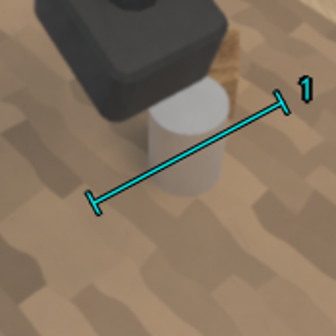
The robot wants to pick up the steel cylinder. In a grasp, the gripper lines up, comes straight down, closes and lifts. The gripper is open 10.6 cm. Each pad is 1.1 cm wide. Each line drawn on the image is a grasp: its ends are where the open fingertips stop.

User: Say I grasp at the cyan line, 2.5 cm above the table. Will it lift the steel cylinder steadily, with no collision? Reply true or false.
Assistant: true
